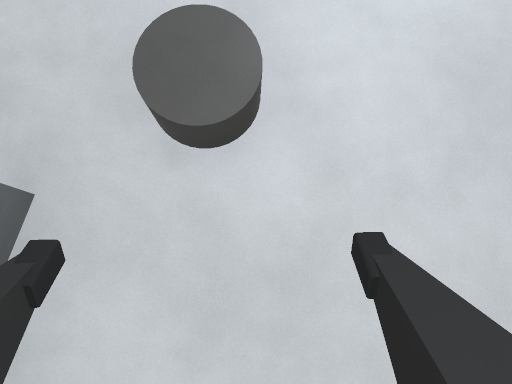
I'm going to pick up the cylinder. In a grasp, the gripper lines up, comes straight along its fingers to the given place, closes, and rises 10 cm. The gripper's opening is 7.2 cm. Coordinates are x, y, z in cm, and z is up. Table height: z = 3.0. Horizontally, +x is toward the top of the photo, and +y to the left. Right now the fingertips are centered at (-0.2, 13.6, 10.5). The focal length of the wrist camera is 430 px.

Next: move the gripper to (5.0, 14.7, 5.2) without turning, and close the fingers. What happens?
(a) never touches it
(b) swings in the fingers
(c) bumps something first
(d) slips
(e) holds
d

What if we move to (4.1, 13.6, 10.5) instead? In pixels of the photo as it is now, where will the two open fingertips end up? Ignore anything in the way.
(76, 85) and (346, 81)

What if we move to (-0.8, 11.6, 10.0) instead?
(147, 273) and (423, 267)
